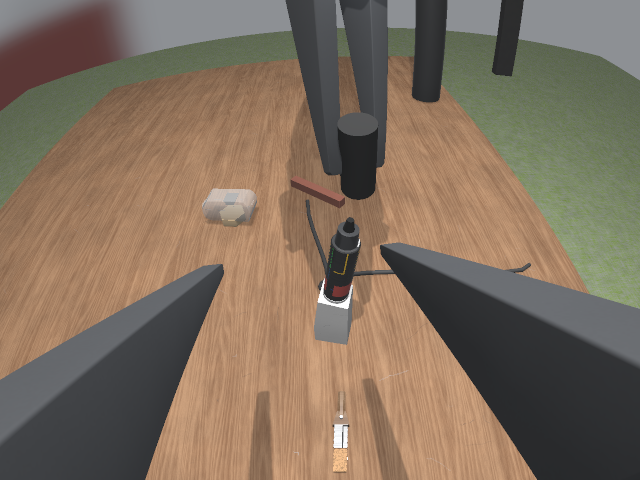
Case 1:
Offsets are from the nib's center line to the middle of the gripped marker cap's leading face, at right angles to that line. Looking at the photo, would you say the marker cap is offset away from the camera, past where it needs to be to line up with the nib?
No
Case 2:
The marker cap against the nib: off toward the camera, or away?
toward the camera
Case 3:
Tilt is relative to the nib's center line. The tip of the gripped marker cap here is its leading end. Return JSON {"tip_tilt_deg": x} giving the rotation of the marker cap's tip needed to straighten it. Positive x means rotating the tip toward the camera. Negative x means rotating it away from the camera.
{"tip_tilt_deg": 10}
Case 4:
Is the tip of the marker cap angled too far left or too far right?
Too far right
